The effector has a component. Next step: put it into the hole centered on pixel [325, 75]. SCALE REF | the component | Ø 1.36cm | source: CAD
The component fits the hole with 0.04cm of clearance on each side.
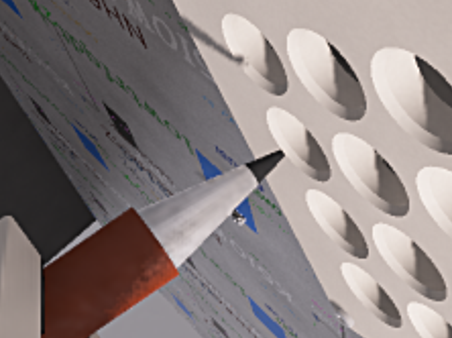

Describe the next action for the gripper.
Tilt the component's back end 3° toward the bottom of the picture and 5° toward the viewer, pivoting on its leading end. Shift the component 5.6 mm toward the top of the picture and 11.6 mm toward the viewer. Then slide it straight in.
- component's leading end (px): (282, 152)
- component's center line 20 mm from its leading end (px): (180, 223)
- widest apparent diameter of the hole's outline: 95 px
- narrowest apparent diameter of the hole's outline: 41 px
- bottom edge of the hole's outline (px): (355, 112)
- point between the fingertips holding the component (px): (36, 305)
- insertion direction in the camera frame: [0.80, -0.60, 0.04]
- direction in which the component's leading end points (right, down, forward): [0.82, -0.57, -0.05]
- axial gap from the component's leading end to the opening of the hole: 8.4 mm
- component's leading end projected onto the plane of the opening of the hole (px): (323, 121)
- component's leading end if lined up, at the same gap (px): (280, 108)
